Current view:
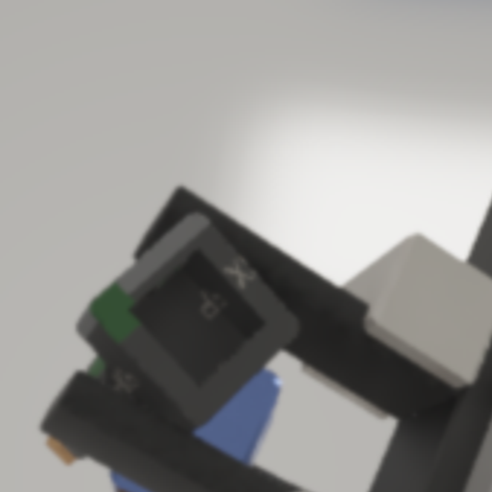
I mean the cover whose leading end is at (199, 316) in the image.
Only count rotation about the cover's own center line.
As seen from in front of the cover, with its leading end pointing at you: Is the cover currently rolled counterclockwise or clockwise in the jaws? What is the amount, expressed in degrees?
clockwise, 18°
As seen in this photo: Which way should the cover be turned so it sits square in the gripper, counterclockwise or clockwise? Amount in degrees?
counterclockwise, 18°
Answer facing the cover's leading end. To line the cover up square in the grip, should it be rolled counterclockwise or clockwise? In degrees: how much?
counterclockwise, 18°
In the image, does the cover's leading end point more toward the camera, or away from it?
toward
